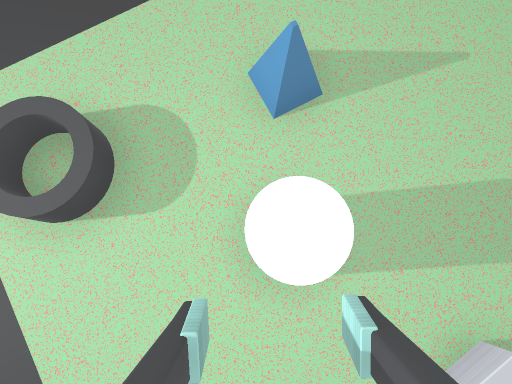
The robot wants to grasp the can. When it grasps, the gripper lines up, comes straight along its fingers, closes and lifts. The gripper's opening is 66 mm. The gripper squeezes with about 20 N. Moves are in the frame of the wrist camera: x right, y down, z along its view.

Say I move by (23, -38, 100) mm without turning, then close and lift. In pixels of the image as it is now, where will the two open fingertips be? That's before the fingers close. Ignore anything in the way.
(255, 224) and (340, 222)

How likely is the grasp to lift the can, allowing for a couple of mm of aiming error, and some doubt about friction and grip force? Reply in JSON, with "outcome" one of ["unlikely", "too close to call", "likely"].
{"outcome": "unlikely"}

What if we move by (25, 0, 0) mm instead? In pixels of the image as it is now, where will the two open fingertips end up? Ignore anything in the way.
(258, 319) and (392, 315)

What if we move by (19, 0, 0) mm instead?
(247, 319) and (380, 315)

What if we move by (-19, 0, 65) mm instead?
(193, 285) and (291, 282)

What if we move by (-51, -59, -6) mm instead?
(100, 201) and (238, 197)

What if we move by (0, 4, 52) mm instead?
(219, 296) and (322, 293)

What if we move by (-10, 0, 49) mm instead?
(202, 291) and (307, 288)

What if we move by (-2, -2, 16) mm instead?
(209, 305) and (331, 301)
